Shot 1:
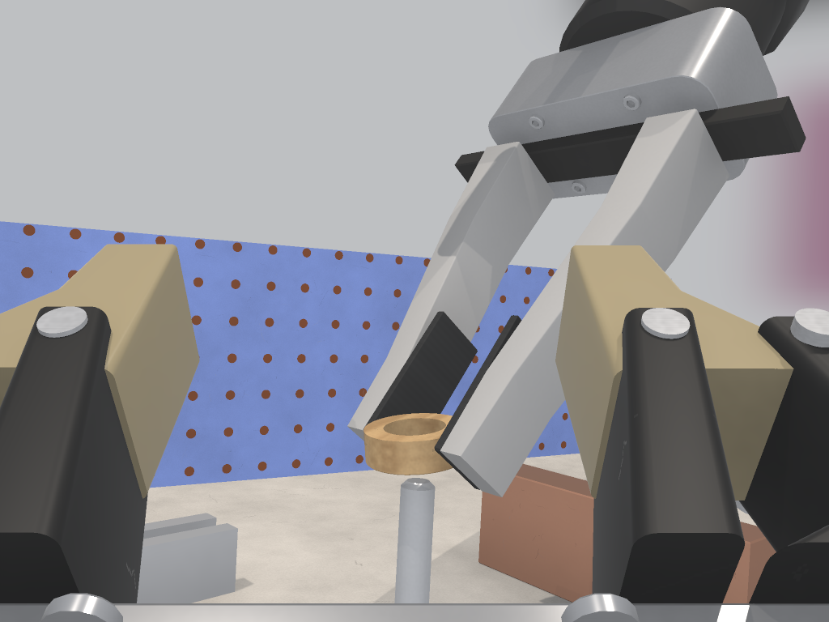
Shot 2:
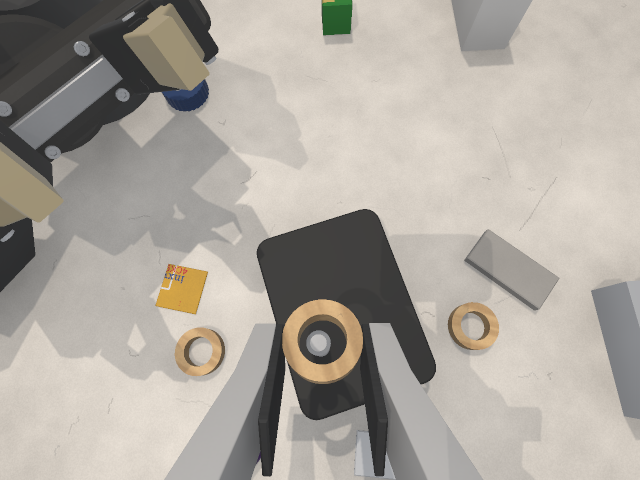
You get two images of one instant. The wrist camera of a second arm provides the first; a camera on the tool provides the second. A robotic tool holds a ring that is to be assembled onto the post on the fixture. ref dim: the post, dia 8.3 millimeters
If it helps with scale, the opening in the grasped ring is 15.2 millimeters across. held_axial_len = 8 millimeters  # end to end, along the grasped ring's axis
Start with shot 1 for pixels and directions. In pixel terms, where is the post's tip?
(418, 480)
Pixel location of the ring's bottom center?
(416, 458)
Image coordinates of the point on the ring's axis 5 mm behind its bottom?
(415, 438)
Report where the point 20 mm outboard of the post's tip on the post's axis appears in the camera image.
(422, 398)
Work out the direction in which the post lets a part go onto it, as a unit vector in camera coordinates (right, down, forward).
[-0.05, 1.00, 0.02]
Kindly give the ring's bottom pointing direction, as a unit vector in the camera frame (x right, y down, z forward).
[0.05, 0.99, 0.12]
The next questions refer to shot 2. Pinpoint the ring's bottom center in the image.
(322, 343)
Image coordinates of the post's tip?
(318, 342)
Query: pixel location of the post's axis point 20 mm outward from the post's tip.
(316, 340)
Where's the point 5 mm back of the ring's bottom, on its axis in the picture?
(322, 340)
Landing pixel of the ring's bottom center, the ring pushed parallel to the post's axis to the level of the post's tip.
(323, 344)
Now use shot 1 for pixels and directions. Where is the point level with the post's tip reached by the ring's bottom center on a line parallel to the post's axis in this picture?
(415, 479)
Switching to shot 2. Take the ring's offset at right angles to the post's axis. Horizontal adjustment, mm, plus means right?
-1.6 mm
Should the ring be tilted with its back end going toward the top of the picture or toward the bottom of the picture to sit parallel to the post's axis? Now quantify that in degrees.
Down, 8.5°
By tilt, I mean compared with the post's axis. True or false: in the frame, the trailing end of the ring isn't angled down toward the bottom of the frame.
True
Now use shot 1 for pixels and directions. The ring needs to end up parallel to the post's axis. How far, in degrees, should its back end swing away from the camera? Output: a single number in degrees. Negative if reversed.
6.1
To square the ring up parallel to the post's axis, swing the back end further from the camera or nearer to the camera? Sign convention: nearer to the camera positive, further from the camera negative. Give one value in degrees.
-6.1
